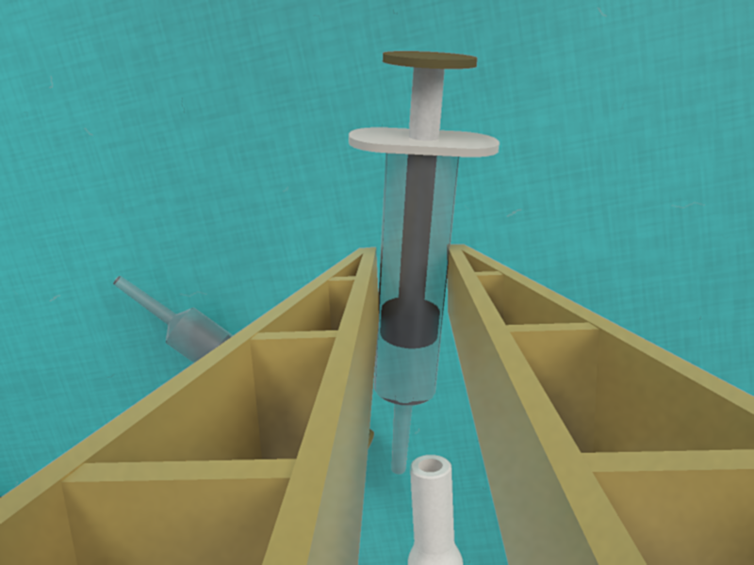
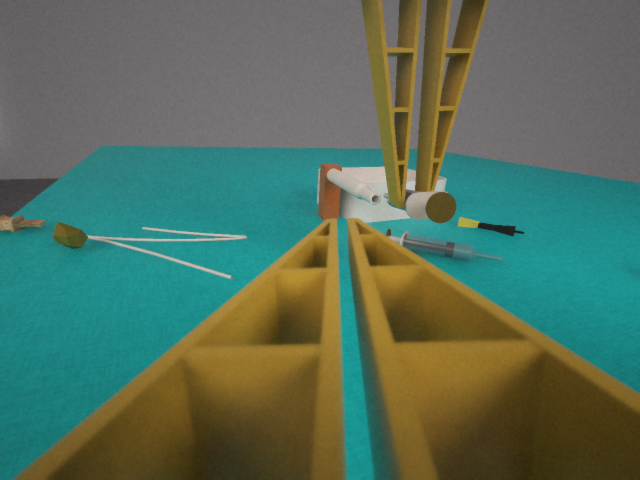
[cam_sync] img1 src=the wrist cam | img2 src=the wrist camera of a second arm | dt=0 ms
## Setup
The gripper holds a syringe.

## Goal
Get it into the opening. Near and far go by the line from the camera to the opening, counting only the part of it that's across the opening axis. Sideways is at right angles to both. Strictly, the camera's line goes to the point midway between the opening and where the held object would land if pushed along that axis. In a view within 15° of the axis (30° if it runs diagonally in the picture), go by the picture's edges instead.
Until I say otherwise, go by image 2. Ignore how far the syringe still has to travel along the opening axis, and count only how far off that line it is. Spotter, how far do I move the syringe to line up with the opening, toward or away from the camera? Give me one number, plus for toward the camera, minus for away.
+5.8 mm

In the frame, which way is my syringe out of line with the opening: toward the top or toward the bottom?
top

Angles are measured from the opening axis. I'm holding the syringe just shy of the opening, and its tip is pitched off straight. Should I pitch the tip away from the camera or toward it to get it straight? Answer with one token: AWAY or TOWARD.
TOWARD

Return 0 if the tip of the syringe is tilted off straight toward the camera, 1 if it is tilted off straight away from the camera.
1

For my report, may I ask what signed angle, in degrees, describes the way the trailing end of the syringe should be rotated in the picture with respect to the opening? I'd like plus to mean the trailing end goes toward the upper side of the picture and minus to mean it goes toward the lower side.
-4°
